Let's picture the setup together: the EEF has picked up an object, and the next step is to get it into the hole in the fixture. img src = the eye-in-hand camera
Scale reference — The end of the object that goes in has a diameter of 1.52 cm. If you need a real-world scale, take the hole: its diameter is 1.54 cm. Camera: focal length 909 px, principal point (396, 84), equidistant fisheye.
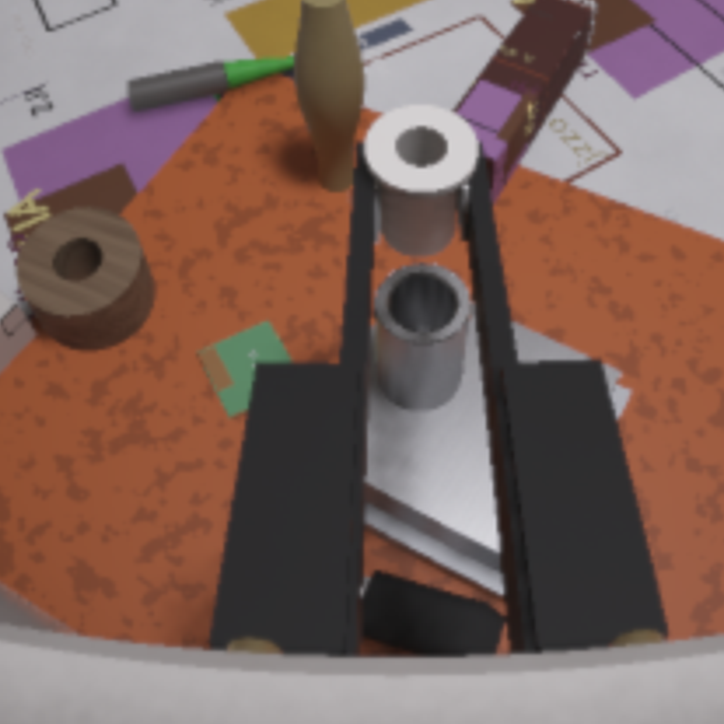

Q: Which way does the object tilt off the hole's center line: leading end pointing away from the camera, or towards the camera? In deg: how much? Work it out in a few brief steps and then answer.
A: If it were straight, the object would be seen about 36° from end-on
It's seen about 35° from end-on
Its back end leans 36 - 35 = 1° towards the camera, so its leading end points away from the camera
Final answer: 1 degree away
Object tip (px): (418, 226)
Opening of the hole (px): (422, 301)
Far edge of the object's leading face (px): (419, 196)
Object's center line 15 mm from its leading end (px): (420, 180)
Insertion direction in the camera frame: [0.00, 0.71, 0.70]
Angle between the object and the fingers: 69 degrees
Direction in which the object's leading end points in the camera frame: [-0.01, 0.70, 0.72]
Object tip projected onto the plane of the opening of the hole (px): (415, 306)
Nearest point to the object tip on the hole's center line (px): (426, 221)
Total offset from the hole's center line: 2.0 mm
